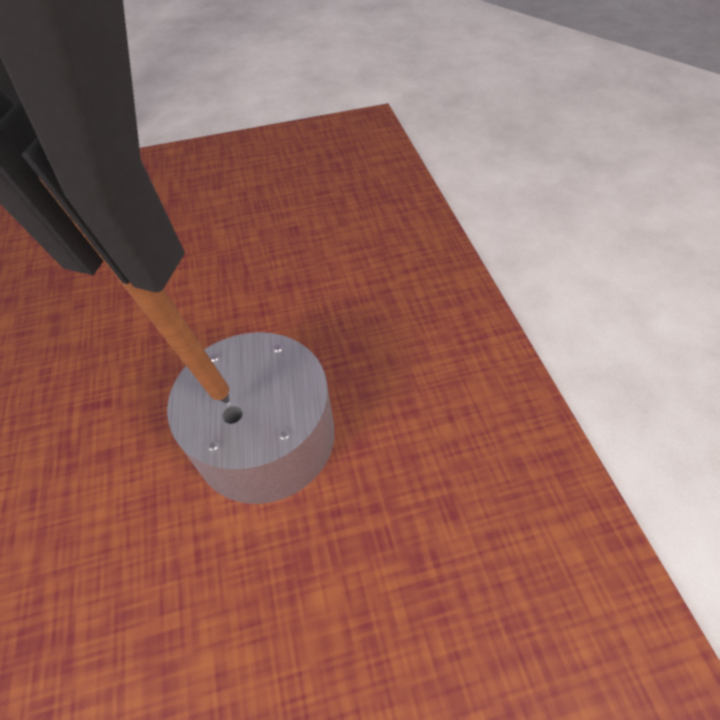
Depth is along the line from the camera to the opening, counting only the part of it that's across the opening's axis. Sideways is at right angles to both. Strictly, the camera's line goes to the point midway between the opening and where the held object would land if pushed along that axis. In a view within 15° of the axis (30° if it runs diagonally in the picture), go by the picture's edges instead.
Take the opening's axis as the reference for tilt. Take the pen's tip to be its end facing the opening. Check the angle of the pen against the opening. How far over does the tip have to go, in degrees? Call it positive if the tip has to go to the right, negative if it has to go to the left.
-4.6°
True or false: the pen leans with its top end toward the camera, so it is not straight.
True
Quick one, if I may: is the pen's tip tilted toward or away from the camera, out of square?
Away
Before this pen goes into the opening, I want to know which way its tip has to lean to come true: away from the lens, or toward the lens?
Toward the lens
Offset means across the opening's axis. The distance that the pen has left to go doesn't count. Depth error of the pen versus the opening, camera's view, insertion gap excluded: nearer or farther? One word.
farther
